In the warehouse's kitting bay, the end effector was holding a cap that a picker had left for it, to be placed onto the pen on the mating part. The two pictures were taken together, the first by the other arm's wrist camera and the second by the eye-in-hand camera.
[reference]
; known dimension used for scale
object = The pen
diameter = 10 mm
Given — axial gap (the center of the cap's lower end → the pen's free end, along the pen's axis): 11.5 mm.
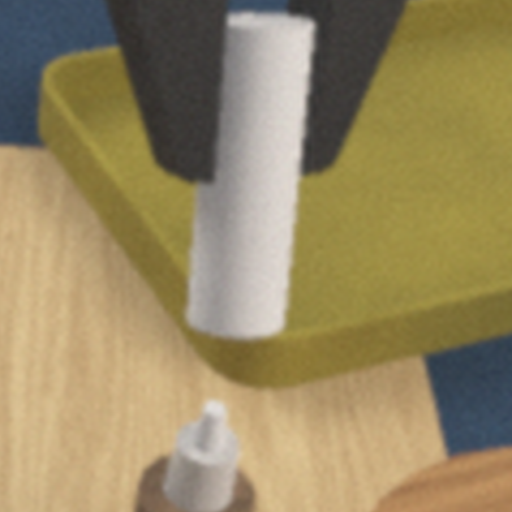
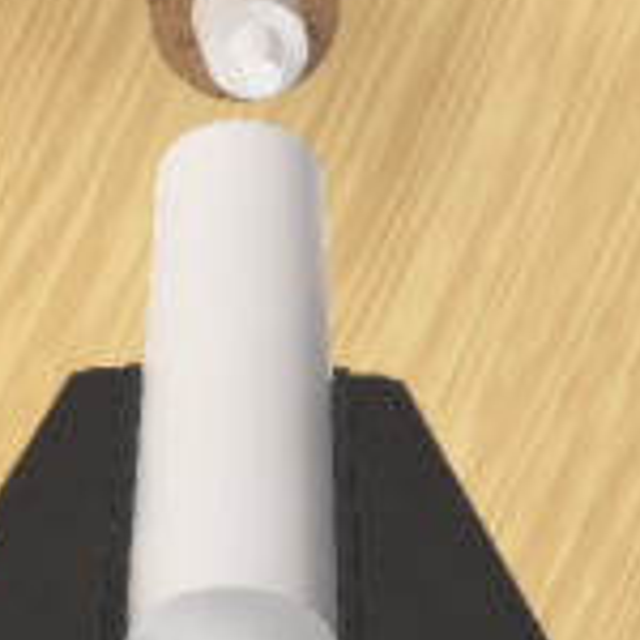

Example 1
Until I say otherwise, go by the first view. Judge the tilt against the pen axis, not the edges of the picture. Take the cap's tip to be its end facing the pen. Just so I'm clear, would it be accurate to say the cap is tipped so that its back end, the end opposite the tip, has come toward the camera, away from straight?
No
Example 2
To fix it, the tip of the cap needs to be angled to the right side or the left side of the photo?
It needs to be angled to the left side.
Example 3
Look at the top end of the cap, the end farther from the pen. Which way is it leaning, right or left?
Left
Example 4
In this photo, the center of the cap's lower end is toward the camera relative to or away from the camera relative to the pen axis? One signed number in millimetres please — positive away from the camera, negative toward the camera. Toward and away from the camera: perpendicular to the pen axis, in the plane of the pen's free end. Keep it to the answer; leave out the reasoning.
+5
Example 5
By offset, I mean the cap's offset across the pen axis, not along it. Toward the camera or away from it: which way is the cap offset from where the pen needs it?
Away
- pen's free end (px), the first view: [215, 408]
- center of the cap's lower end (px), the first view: [235, 323]
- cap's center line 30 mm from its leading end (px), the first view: [254, 100]
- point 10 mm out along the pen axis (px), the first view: [226, 354]
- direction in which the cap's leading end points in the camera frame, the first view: [-0.01, 0.91, 0.42]
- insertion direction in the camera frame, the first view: [-0.05, 0.69, 0.72]
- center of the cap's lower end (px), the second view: [240, 180]
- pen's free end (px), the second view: [263, 77]
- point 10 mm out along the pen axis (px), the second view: [276, 123]
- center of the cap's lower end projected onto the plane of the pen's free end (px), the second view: [228, 124]
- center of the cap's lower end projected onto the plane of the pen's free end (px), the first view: [221, 385]
